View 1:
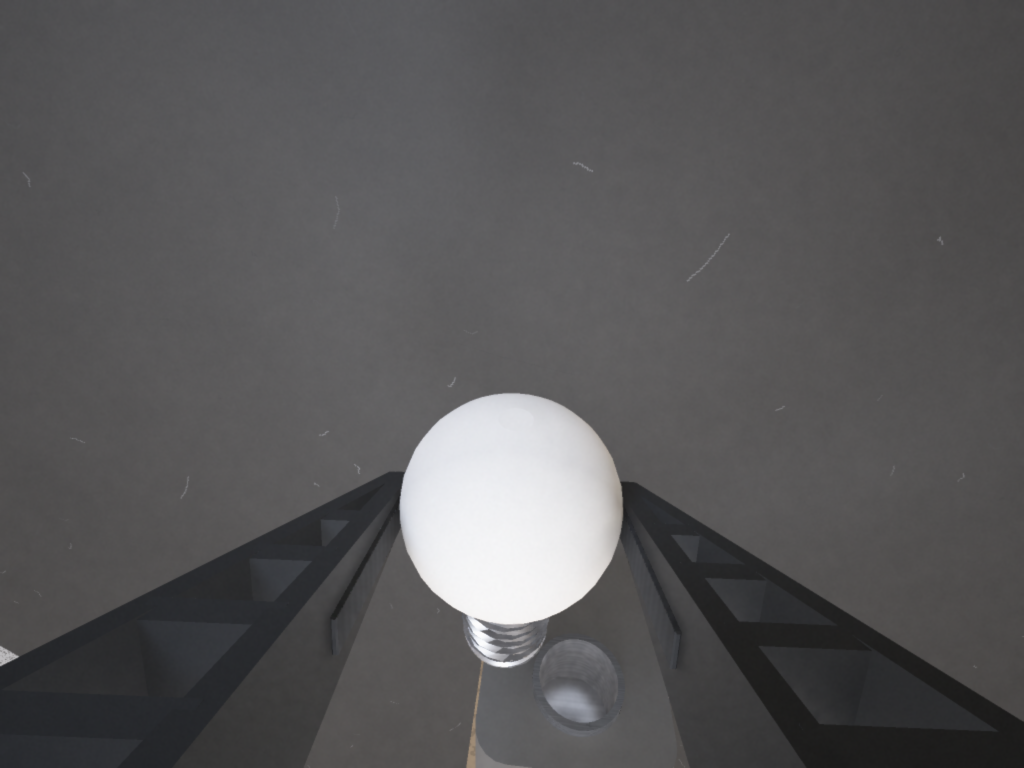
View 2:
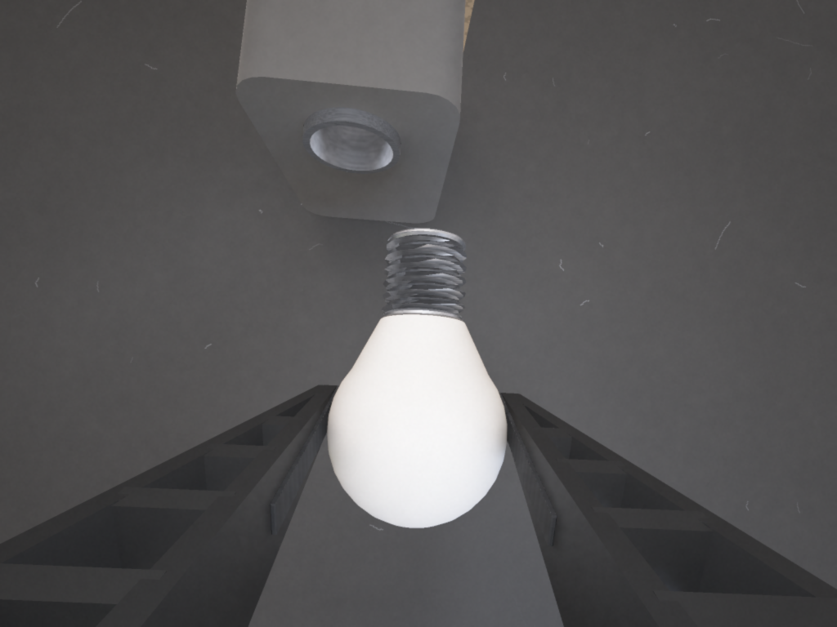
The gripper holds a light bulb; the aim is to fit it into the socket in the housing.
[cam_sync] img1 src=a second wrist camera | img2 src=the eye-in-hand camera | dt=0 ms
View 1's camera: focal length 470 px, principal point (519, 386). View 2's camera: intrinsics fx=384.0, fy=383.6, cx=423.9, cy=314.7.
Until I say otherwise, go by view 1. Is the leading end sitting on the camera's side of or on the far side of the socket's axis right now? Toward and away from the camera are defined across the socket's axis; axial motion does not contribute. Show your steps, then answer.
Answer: View 1: leading end at (505, 625), socket at (578, 678)
View 2: leading end at (426, 242), socket at (352, 150)
Let g be the gap along the axis, d the offset away from view 1's camera, and s the offset to the right in view 1
s ≈ -16.8 mm
In view 1 it looks 4.2 mm out along the axis: 0.46 g + 0.88 d + 0.13 s = 4.2
In view 2 it looks 15.3 mm out along the axis: 0.88 g + 0.48 d + 0.02 s = 15.3
Solving: g = 19.3 mm, d = -2.8 mm
=> camera's side
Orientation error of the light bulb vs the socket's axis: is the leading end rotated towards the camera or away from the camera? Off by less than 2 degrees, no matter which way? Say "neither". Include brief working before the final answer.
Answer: If it were straight, the light bulb would be seen about 31° from end-on
It's seen about 27° from end-on
Its rear end leans 31 - 27 = 4° towards the camera, so its leading end points away from the camera
=> away
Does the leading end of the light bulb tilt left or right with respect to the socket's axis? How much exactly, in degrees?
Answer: 0 degrees
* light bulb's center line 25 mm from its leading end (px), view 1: (509, 549)
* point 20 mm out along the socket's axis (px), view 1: (590, 626)
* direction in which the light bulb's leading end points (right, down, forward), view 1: [-0.04, 0.81, 0.59]
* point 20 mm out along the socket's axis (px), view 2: (345, 240)
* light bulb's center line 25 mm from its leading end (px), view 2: (420, 362)
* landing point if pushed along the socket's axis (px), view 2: (431, 154)
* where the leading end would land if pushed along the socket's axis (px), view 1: (502, 676)
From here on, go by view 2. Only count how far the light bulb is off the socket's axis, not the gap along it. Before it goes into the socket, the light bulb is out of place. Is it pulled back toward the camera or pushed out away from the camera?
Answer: Pulled back
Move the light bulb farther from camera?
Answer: Yes
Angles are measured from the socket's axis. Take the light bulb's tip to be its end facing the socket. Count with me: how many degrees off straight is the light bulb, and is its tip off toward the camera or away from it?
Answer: 4 degrees, away from the camera.
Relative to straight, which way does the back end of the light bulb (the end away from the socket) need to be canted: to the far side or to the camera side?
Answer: Far side
